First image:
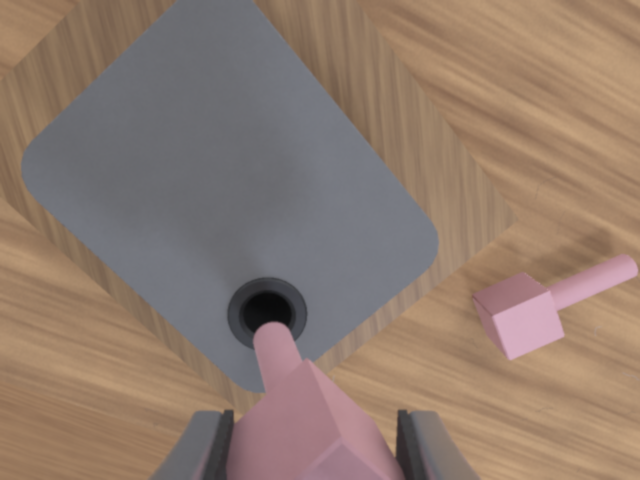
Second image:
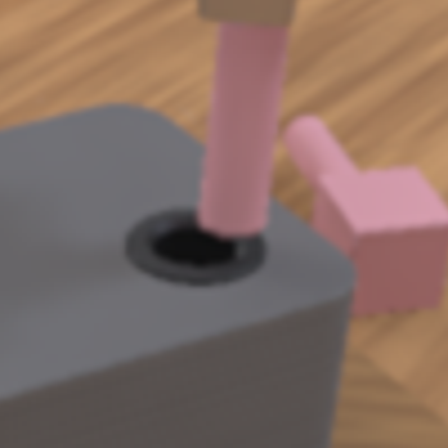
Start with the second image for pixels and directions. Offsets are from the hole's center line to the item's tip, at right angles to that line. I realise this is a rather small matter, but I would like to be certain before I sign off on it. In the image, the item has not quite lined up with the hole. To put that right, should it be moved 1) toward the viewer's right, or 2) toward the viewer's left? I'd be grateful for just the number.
2

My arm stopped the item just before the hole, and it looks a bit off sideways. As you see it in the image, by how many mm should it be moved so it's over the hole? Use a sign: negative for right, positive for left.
+4.4 mm

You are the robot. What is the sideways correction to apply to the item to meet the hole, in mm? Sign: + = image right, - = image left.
-4.4 mm

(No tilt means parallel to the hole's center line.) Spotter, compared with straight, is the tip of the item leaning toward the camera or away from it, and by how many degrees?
Toward the camera, 9°

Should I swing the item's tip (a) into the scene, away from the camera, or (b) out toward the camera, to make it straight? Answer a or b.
a
